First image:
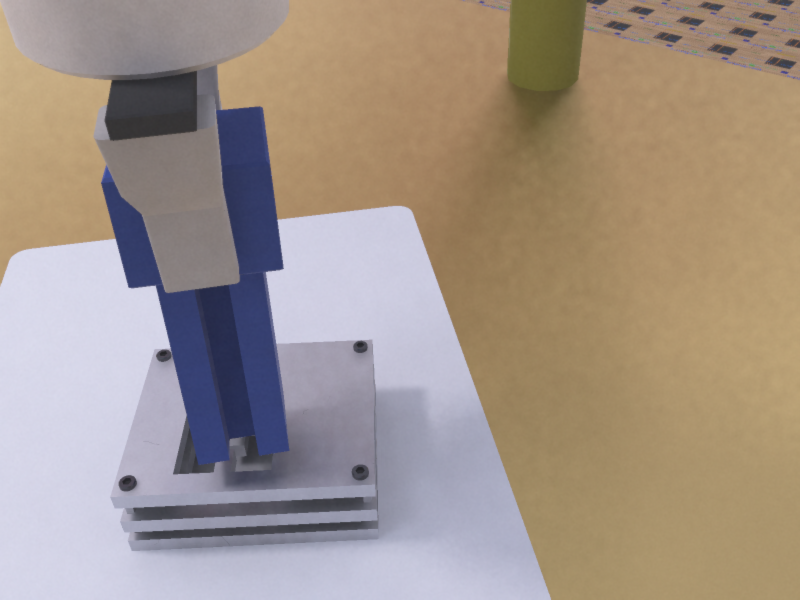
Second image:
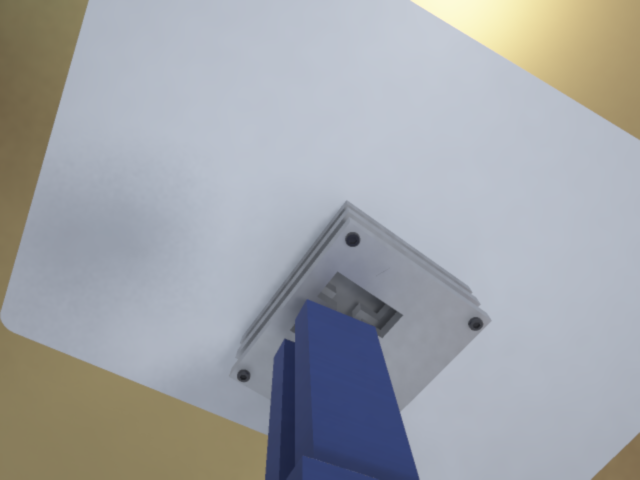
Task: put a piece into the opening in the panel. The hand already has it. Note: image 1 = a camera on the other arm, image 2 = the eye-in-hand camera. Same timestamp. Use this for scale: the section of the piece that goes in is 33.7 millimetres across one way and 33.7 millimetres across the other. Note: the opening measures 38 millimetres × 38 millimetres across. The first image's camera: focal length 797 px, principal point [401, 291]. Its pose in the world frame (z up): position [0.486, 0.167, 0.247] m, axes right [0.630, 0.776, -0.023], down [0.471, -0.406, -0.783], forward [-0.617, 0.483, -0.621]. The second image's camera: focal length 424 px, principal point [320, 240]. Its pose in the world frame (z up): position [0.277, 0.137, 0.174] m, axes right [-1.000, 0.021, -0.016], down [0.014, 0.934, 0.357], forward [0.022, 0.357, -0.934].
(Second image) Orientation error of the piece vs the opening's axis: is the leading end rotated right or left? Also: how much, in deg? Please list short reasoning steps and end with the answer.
Leading end at [323, 340]
50 mm back along its center line: [332, 430]
If it were straight, that would be at [322, 425]
The difference has a component of 9.7 px right
At about 2.94 px/mm, that's 9.7 / 2.94 = 3.3 mm
Its tail end leans asin(3.3 / 50) = 4° that way, so its leading end points left
Answer: left, 4°

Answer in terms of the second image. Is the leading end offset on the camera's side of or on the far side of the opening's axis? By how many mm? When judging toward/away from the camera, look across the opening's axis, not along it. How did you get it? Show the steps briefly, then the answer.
The second image: leading end at [323, 340], opening at [346, 322]
The first image: leading end at [243, 429], opening at [228, 434]
Let g be the gap along the axis, d the offset away from the second image's camera, and s the offset to the right in the second image
s ≈ -10.4 mm
In the second image it looks 7.1 mm out along the axis: 0.53 g + 0.85 d + 0.04 s = 7.1
In the first image it looks 6.1 mm across the axis (right is positive): 0.93 d - 0.36 s = 6.1
Solving: g = 10.1 mm, d = 2.5 mm
Answer: far side, 2.5 mm

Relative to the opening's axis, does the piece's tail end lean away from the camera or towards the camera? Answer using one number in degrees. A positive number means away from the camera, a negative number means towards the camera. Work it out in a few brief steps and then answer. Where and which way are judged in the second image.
If it were straight, the piece would be seen about 34° from end-on
It's seen about 37° from end-on
Its tail end leans 37 - 34 = 3° away from the camera, so its leading end points towards the camera
Answer: 3

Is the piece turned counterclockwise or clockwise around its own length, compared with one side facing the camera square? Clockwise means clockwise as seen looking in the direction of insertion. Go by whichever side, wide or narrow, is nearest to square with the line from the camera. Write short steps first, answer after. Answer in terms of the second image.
Across its leading end, its midline runs from [292, 328] to [354, 352]
Square to the camera, that would run from [289, 344] to [358, 336]
So it's rolled about 32° clockwise
Answer: clockwise

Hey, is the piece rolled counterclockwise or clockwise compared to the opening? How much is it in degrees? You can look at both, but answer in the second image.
counterclockwise, 9°

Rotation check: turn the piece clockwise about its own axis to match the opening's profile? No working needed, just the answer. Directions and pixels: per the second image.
yes
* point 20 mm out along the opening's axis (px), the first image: [220, 400]
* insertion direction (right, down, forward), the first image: [0.02, 0.78, 0.62]
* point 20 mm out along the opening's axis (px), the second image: [347, 348]
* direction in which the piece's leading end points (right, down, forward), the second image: [-0.05, -0.40, 0.92]
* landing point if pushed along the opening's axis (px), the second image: [323, 328]
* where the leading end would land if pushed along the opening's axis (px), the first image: [247, 446]

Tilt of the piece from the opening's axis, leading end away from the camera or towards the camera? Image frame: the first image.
towards

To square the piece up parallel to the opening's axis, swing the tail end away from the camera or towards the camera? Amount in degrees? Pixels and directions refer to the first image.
towards, 5°
